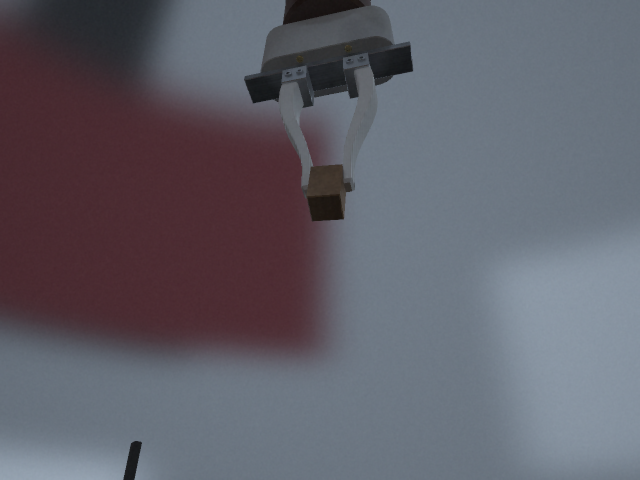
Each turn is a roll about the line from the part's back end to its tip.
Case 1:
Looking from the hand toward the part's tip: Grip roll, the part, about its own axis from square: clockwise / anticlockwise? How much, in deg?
anticlockwise, 4 deg
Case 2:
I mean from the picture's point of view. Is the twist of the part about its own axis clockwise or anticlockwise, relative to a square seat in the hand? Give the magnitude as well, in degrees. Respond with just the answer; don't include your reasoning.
clockwise, 4 deg
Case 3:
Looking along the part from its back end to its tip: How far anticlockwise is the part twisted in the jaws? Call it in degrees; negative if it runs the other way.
4
